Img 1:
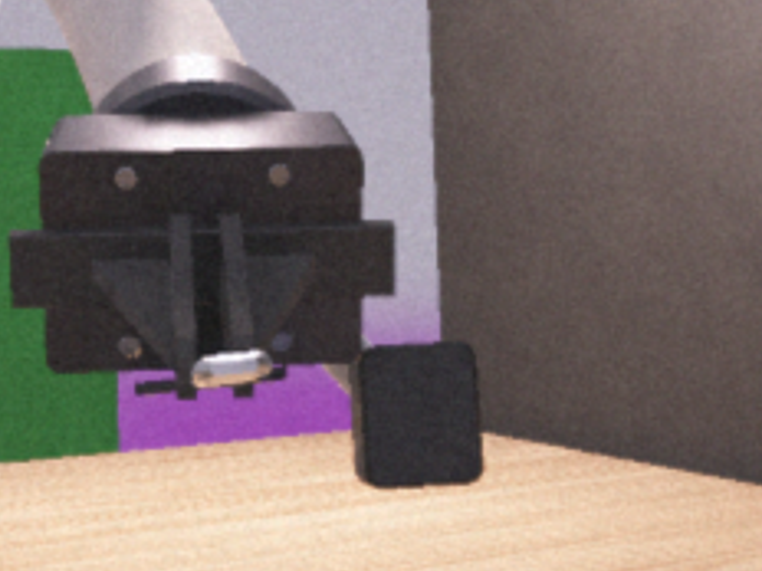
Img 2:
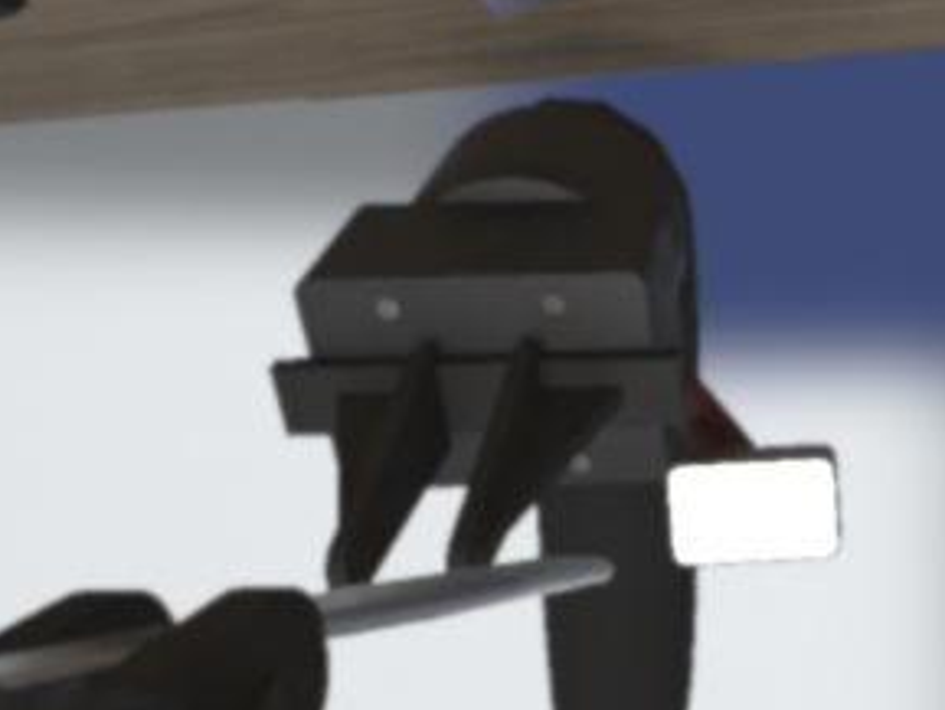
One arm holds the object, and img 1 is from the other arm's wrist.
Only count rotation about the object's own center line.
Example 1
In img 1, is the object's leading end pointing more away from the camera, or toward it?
Toward
